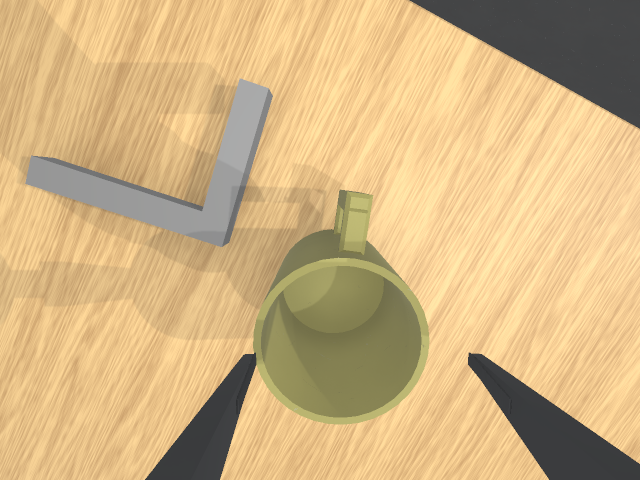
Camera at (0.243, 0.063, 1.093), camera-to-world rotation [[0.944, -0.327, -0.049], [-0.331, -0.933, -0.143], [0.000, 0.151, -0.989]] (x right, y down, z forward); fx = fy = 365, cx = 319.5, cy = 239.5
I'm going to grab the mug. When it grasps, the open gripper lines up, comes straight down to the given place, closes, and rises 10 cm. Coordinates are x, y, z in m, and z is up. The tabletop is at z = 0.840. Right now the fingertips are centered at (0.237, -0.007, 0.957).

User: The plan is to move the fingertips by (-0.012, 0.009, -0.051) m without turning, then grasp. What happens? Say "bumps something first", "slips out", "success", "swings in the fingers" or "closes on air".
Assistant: bumps something first
